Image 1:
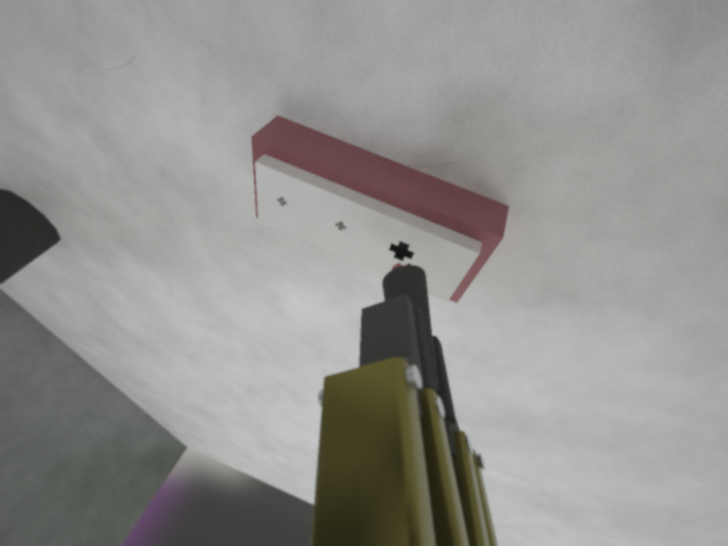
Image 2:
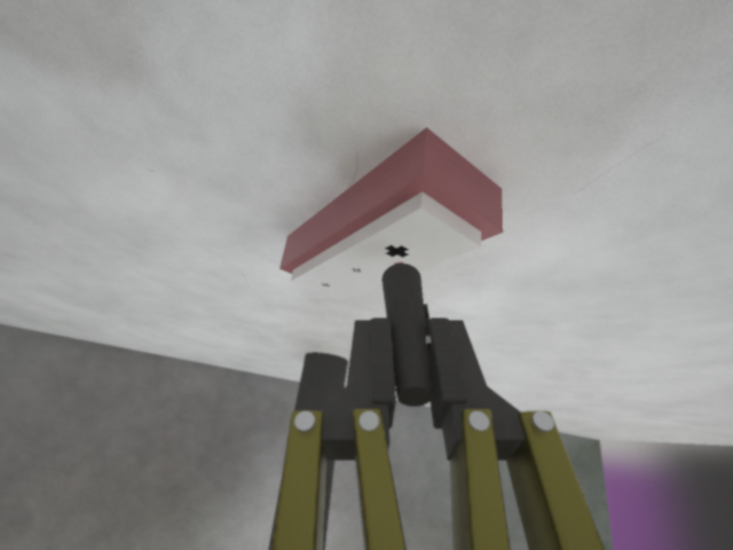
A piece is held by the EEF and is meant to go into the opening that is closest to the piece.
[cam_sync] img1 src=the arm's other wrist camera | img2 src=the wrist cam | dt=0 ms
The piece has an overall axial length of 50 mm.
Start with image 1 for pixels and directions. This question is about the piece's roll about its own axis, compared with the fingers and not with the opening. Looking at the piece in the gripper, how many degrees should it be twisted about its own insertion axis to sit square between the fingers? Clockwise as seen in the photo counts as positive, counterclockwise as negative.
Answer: 14°
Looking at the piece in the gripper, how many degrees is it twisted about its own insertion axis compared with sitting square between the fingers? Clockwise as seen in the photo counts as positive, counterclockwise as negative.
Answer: -14°
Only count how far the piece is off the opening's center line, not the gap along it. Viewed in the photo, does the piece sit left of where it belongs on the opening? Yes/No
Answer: No
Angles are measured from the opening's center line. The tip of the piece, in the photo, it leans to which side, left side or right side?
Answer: left
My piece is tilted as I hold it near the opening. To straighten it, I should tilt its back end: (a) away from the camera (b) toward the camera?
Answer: a
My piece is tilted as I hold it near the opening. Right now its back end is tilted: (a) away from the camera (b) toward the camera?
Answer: b
